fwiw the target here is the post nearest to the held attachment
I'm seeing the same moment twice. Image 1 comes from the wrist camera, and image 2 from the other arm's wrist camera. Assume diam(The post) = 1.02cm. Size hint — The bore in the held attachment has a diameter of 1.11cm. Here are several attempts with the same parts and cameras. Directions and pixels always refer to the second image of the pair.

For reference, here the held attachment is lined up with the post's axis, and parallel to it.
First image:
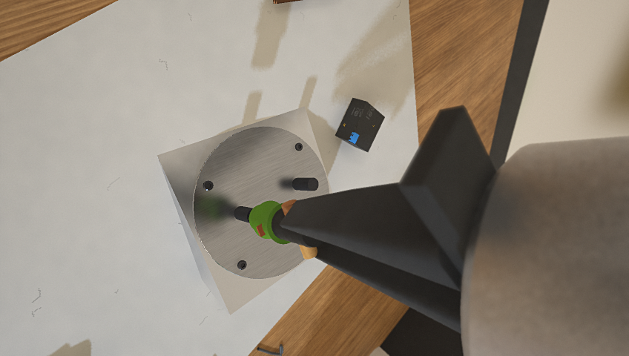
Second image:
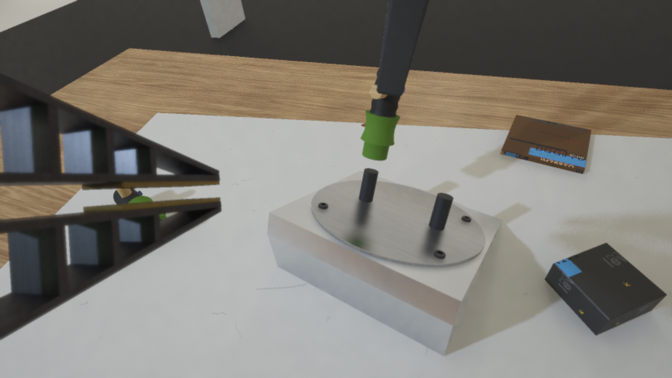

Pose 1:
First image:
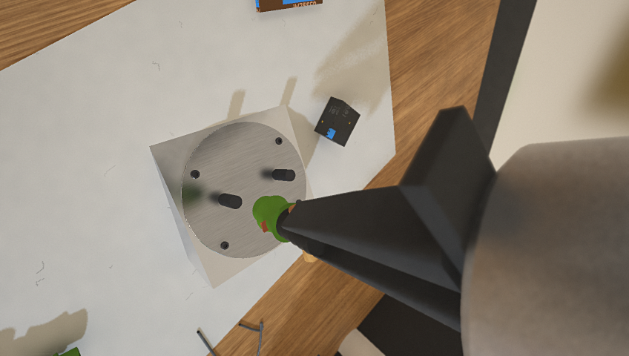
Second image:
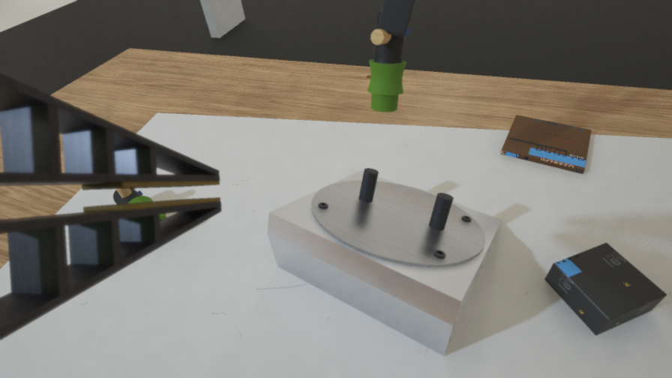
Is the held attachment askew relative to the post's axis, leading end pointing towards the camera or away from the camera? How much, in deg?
away, 5°

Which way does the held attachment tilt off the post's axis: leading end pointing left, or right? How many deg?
right, 7°

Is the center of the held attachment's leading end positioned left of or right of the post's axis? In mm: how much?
0 mm

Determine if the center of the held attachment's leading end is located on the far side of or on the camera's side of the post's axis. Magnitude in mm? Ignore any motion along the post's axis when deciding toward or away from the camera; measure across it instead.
0 mm
